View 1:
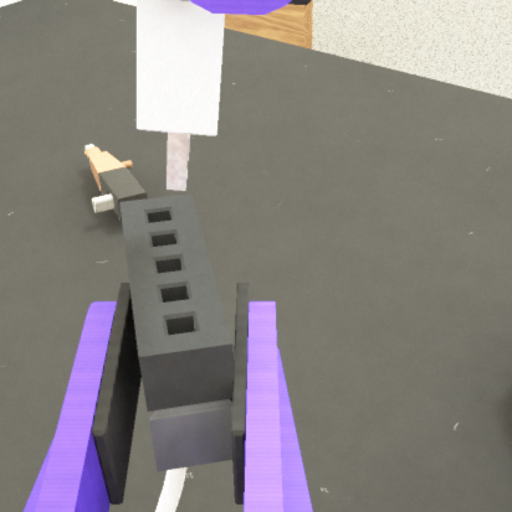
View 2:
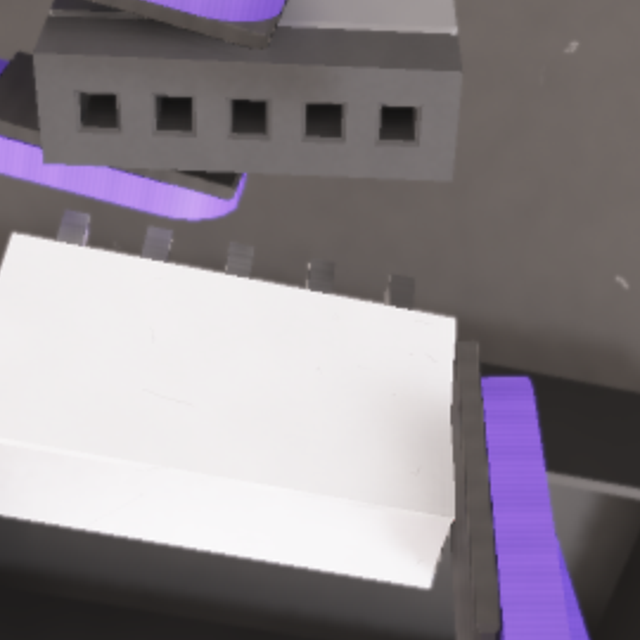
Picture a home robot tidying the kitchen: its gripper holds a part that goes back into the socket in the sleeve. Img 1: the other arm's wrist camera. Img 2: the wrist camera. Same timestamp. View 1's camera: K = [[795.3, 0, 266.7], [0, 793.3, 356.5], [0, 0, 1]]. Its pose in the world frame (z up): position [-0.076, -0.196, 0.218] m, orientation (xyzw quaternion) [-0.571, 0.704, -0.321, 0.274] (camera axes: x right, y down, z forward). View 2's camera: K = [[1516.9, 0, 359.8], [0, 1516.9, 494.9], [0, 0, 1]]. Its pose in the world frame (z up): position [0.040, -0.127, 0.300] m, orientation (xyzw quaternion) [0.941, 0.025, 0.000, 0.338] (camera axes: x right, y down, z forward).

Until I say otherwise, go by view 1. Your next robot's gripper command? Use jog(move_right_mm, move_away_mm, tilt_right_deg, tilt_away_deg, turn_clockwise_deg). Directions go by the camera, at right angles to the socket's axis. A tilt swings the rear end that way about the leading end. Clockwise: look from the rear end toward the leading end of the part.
jog(-4.1, -0.6, -7, 2, -9)
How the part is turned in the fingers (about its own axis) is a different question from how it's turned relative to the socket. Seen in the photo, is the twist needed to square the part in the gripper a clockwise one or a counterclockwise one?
It's a counterclockwise twist.
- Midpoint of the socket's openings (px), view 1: (168, 263)
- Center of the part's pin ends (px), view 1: (182, 130)
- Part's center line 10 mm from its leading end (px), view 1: (185, 59)
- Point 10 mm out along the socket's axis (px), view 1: (161, 206)
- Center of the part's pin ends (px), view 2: (240, 254)
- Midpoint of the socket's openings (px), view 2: (248, 119)
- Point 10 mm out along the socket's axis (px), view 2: (243, 162)
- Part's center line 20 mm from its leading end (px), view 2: (218, 392)
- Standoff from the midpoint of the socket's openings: 2.1 cm
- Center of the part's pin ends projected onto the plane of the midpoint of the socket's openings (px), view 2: (251, 154)
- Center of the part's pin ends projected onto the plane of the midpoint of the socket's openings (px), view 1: (194, 259)
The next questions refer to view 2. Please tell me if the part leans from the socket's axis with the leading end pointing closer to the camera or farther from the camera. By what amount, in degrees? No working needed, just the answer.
7° closer
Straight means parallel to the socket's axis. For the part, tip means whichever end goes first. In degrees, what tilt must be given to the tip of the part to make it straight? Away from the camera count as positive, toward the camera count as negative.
+7°
